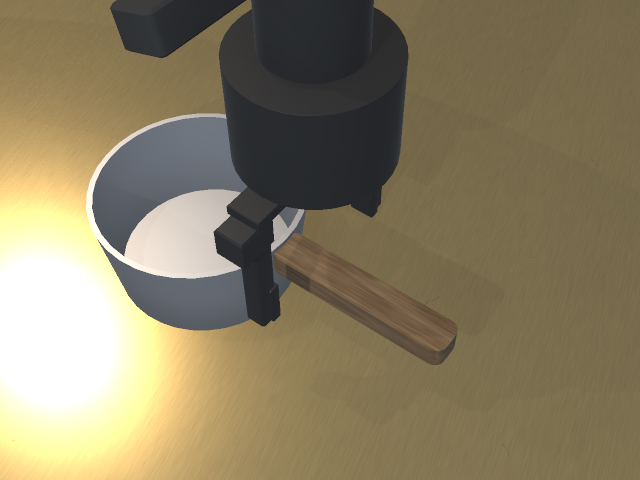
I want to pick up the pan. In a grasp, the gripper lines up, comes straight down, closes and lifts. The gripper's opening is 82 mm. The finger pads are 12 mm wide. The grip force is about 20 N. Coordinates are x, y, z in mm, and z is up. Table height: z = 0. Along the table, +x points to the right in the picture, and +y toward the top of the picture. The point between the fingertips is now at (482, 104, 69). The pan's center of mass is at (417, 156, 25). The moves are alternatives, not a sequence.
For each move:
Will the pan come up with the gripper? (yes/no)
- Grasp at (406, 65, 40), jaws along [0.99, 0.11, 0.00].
no
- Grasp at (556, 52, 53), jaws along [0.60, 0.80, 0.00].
no
